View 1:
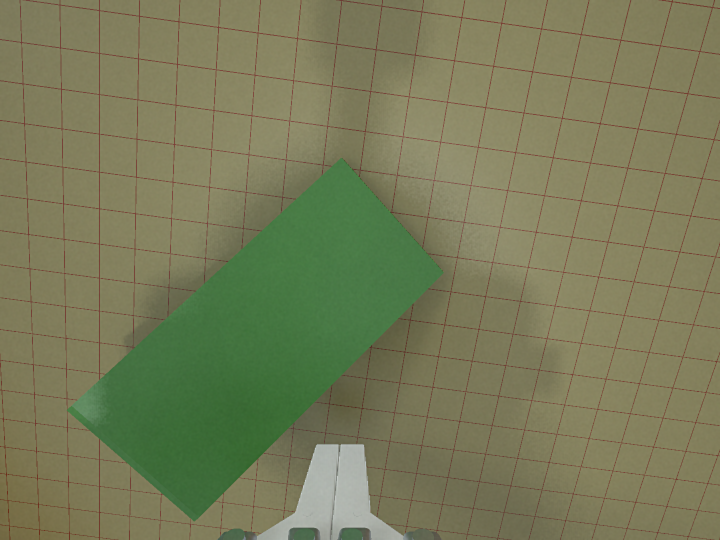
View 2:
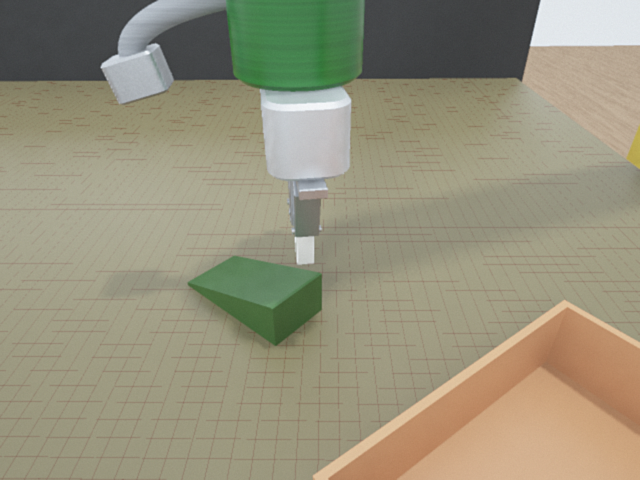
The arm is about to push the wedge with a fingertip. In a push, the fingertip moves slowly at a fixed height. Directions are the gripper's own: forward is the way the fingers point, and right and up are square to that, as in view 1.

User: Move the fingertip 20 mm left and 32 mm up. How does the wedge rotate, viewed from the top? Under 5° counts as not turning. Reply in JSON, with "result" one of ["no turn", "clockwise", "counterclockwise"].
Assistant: {"result": "counterclockwise"}

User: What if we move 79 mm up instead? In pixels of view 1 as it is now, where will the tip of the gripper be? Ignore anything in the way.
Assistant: (331, 192)

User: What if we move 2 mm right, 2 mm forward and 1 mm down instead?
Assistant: (349, 461)
